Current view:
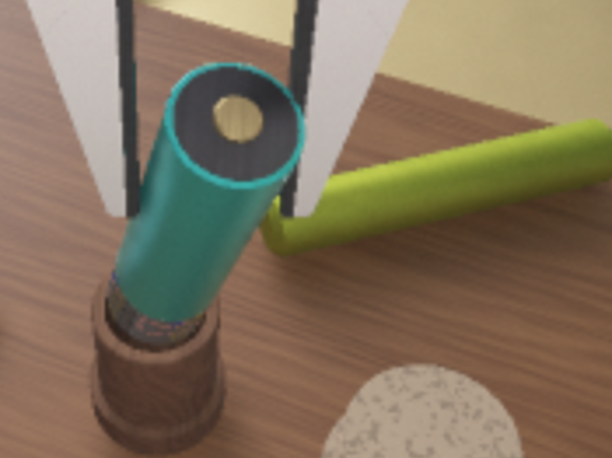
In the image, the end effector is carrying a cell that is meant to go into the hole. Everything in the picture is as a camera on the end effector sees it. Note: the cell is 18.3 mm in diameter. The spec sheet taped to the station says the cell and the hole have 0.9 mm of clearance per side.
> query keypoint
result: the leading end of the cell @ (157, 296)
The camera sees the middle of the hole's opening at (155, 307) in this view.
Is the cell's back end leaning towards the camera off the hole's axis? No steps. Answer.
yes
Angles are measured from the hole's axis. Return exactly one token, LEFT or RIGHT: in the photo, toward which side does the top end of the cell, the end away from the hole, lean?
RIGHT
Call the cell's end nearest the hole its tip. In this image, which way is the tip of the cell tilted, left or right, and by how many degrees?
Left, 9 degrees
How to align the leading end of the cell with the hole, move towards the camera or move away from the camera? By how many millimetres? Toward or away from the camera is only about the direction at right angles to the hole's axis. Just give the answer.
away, 5.7 mm
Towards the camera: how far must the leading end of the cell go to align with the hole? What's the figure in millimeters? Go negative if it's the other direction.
-5.7
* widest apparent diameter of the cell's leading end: 101 px
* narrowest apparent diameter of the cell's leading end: 93 px
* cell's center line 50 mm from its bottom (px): (212, 174)
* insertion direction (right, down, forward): [0.00, 0.63, 0.78]
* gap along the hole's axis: 12.6 mm
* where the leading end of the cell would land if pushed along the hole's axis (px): (158, 332)
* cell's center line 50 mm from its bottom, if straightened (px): (151, 105)
